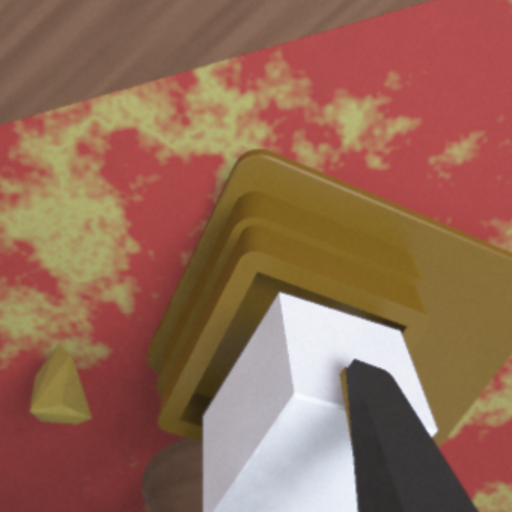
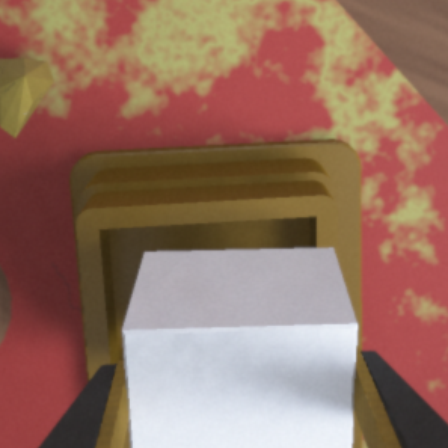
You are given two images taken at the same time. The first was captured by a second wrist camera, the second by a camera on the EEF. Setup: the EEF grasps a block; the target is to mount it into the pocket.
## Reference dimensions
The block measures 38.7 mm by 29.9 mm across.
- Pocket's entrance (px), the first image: [290, 374]
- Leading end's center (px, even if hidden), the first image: [299, 372]
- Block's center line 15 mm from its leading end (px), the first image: [308, 427]
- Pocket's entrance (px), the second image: [213, 304]
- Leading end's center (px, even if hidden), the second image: [240, 312]
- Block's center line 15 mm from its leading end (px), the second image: [241, 357]
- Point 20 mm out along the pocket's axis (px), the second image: [213, 354]
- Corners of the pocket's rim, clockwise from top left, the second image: [99, 229], [316, 216], [319, 373], [112, 390]
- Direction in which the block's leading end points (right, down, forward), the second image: [-0.05, -0.27, 0.96]
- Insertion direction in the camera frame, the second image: [-0.09, -0.18, 0.98]
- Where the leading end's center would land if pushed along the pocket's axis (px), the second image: [239, 299]
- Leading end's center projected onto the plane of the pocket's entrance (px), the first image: [298, 356]

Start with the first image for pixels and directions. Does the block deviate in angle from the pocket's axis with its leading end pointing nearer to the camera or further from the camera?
Nearer

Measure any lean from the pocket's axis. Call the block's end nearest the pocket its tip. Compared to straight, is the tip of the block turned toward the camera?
Yes

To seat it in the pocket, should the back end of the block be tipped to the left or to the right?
left

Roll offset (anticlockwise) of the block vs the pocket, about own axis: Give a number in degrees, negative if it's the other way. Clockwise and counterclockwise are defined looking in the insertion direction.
-1

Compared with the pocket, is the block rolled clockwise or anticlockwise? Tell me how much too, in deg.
1° clockwise

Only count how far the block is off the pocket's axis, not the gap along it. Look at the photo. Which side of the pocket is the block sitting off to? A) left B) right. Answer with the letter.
B

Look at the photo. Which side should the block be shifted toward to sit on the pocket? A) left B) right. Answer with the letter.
A

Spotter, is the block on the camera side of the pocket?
Yes

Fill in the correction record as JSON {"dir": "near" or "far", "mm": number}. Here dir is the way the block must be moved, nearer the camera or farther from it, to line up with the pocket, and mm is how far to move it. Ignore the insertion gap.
{"dir": "far", "mm": 5}
